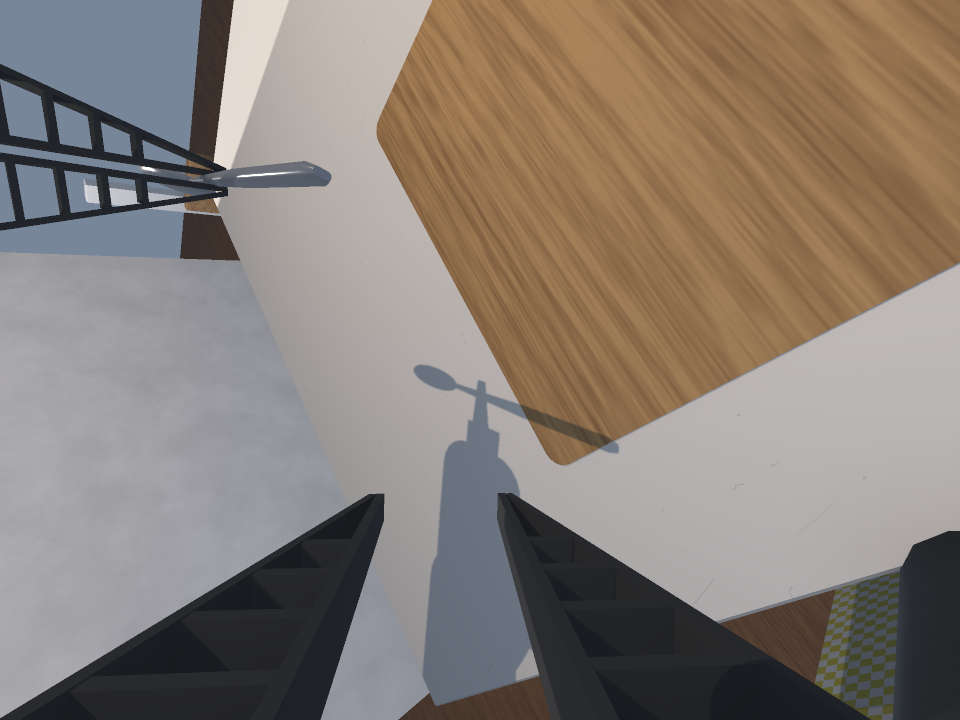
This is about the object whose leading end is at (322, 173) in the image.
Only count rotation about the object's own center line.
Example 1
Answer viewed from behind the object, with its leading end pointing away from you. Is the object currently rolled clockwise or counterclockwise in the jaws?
counterclockwise
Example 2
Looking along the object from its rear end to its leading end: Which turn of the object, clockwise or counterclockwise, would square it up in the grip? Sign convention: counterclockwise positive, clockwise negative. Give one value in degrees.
-16.9
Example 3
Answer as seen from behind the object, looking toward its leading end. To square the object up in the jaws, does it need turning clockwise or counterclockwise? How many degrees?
clockwise, 16.9 degrees
